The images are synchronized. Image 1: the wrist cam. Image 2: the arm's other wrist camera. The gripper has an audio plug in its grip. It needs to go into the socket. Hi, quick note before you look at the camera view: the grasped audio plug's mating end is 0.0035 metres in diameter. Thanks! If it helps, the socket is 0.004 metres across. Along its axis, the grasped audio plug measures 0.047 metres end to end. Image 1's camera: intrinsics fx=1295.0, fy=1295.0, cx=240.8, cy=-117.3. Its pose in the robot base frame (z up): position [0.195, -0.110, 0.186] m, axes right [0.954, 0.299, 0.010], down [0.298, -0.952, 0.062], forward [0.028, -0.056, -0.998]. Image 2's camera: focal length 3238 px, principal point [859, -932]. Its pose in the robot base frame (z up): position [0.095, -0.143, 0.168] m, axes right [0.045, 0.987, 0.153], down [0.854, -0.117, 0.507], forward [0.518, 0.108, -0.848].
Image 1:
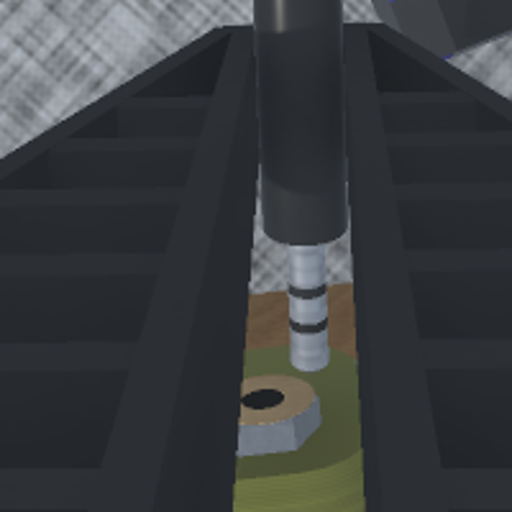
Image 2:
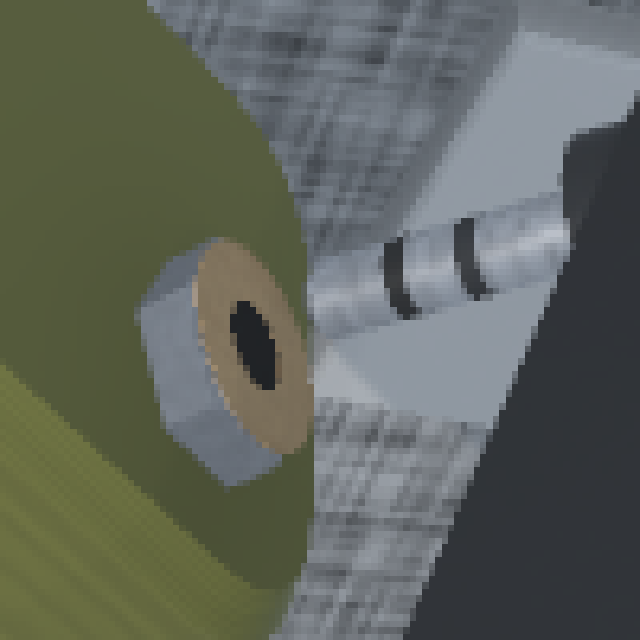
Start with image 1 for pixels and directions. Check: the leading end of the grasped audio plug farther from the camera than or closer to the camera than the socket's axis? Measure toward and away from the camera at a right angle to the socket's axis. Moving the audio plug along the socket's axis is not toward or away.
Farther
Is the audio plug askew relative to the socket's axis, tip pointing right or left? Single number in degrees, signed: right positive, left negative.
-4
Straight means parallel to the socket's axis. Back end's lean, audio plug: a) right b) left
a
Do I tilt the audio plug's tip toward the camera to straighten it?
Yes.
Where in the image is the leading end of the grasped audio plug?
[310, 365]
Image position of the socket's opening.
[262, 399]
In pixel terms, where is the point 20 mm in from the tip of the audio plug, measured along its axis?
[303, 163]
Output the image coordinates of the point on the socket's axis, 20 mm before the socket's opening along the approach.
[237, 180]
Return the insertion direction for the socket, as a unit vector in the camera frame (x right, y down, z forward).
[0.11, 0.99, 0.06]
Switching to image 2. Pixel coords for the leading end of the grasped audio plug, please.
[316, 302]
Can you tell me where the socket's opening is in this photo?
[255, 345]
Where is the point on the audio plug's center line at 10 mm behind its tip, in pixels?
[517, 245]
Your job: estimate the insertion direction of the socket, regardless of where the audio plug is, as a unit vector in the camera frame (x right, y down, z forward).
[-0.88, 0.45, 0.11]
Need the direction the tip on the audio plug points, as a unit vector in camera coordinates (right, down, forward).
[-0.93, 0.33, 0.19]
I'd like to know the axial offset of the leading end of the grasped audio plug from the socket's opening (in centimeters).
0.03
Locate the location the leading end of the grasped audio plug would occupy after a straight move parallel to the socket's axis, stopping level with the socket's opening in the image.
[310, 305]
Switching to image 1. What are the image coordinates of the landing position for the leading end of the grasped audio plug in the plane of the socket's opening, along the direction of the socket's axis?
[310, 368]
